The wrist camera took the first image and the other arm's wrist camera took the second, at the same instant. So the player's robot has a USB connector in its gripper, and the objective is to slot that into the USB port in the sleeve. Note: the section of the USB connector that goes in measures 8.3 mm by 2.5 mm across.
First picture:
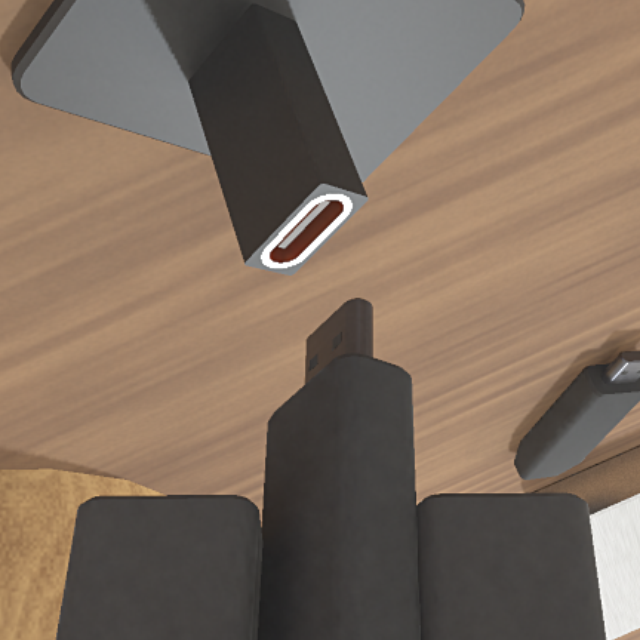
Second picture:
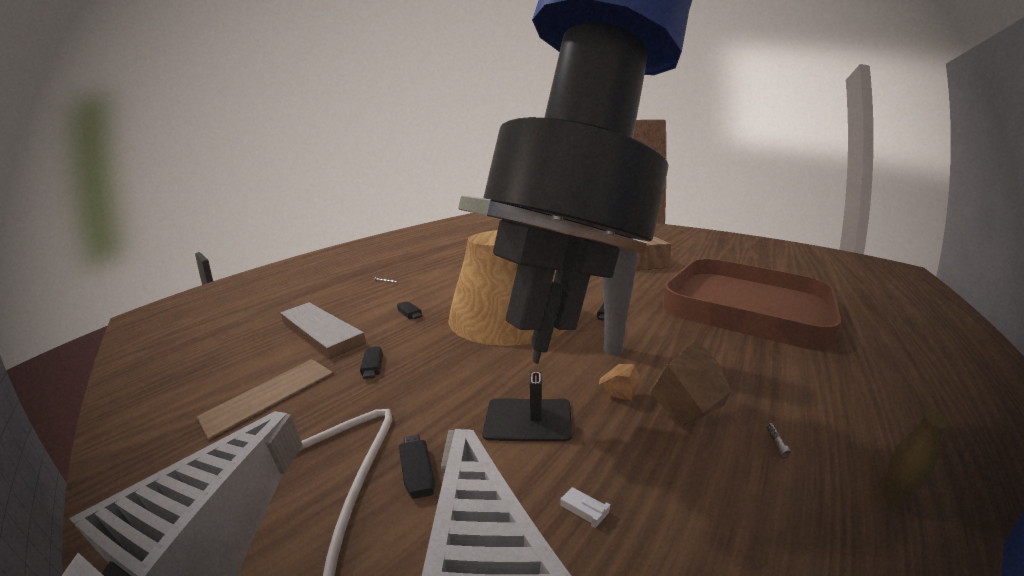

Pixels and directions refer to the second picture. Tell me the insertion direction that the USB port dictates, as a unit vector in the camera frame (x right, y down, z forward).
[0.04, 0.94, 0.33]

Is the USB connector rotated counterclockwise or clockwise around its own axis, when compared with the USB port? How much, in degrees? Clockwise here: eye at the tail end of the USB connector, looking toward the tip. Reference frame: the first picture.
8° counterclockwise

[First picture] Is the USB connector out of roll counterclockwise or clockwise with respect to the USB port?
counterclockwise

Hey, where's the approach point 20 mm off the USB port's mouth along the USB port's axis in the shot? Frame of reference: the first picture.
[377, 429]

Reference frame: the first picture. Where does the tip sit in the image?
[338, 322]

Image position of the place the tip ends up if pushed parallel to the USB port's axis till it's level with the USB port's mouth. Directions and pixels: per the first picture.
[306, 232]

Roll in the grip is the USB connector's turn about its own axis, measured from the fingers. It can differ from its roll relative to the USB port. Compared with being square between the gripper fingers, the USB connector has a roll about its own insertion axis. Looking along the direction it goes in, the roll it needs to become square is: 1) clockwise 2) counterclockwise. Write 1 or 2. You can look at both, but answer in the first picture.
2

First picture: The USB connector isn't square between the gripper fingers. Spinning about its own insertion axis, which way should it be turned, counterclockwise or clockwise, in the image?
counterclockwise

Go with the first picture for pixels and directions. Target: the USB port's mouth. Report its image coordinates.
[306, 231]

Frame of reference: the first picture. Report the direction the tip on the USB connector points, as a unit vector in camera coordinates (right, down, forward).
[-0.04, -0.77, 0.63]

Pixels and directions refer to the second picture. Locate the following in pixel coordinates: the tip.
[535, 360]

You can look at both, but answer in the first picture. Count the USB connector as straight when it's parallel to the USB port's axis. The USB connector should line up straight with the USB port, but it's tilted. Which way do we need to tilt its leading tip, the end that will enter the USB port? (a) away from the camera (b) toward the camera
b

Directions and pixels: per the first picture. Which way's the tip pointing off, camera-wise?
Away from the camera.

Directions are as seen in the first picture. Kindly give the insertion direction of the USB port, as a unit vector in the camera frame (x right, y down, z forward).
[-0.34, -0.76, 0.56]

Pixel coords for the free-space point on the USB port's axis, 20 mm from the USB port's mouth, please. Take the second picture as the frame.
[535, 341]

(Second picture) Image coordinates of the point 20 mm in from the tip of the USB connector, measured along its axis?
[545, 321]

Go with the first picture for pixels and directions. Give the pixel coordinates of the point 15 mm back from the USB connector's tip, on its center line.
[336, 490]

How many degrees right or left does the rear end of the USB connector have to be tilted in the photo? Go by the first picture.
17° right.

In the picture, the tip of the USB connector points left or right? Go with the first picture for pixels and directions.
right

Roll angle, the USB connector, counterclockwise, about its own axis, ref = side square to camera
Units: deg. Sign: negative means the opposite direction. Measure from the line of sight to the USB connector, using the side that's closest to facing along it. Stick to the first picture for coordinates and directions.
-31

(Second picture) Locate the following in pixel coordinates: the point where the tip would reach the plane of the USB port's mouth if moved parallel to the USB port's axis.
[535, 377]

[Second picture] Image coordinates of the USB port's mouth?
[535, 377]

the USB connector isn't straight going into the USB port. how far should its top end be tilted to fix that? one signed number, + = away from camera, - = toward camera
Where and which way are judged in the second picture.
-9°

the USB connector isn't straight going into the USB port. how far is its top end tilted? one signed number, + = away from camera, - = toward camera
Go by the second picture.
+9°
